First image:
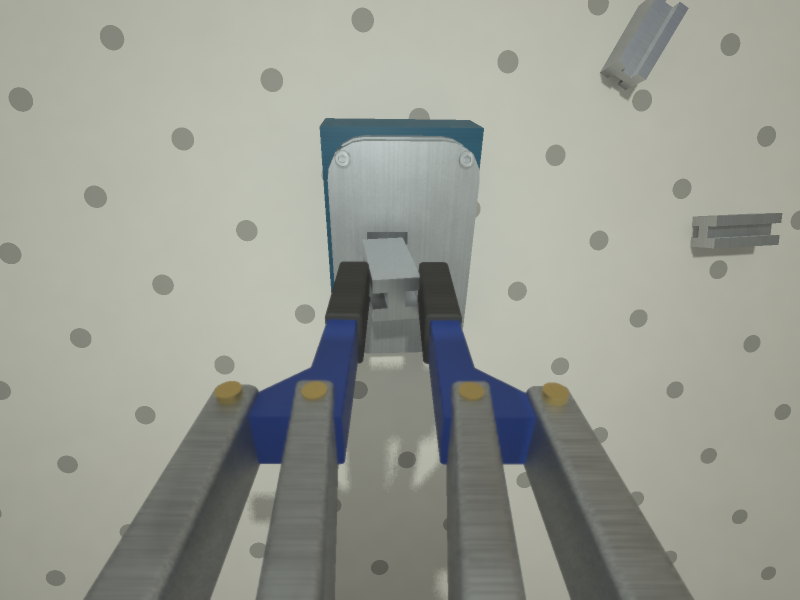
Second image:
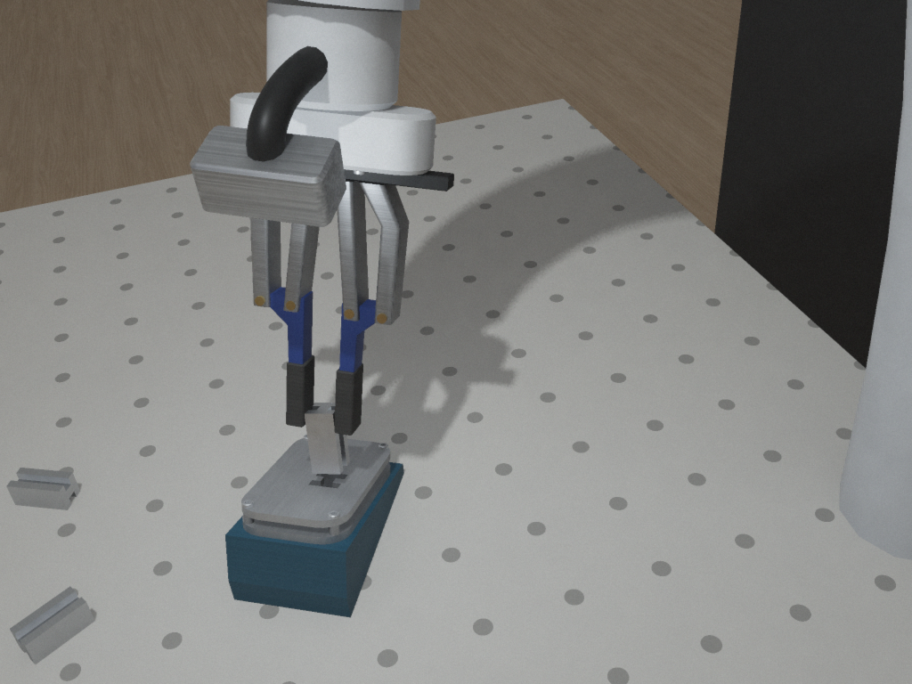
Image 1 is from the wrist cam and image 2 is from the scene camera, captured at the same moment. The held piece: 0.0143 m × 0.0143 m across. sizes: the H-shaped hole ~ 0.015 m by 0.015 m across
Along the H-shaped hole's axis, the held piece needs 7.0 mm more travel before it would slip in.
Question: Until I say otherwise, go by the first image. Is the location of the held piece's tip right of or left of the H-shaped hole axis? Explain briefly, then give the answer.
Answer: Tip at [382, 257], H-shaped hole at [387, 250]
Gap along the axis ≈ 7.0 mm
Pushed straight in, it lands at [382, 249]
Its miss has a component of 5.1 px left
Scale that way ≈ 2.65 px/mm
Offset = 5.1 / 2.65 = 1.9 mm
Answer: Left
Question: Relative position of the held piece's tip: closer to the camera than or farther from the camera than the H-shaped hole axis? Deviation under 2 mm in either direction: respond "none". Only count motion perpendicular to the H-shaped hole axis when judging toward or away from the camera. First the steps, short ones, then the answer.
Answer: The first image: tip at [382, 257], H-shaped hole at [387, 250]
The second image: tip at [331, 467], H-shaped hole at [328, 479]
Let g be the gap along the axis, d the offset away from the first image's camera, and s the offset to the right in the first image
s ≈ -1.9 mm
In the first image it looks 2.0 mm out along the axis: 0.39 g + 0.92 d + 0.01 s = 2.0
In the second image it looks 5.7 mm out along the axis: 0.89 g + 0.43 d + 0.12 s = 5.7
Solving: g = 7.0 mm, d = -0.8 mm
Answer: none
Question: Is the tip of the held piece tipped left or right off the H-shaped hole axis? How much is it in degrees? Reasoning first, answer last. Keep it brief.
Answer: Tip at [382, 257]
30 mm back along its center line: [396, 298]
If it were straight, that would be at [386, 297]
The difference has a component of 9.8 px right
At about 3.32 px/mm, that's 9.8 / 3.32 = 3.0 mm
Its rear end leans asin(3.0 / 30) = 6° that way, so its tip points left
Answer: Left, 6 degrees
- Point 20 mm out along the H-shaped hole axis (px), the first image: [389, 274]
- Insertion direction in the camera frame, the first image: [-0.07, -0.49, 0.87]
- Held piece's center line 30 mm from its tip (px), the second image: [323, 410]
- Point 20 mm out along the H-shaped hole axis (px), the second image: [327, 442]
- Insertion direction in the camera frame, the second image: [-0.01, 0.95, 0.33]
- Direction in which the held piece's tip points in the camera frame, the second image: [0.08, 0.95, 0.29]
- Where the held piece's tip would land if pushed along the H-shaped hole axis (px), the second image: [331, 480]
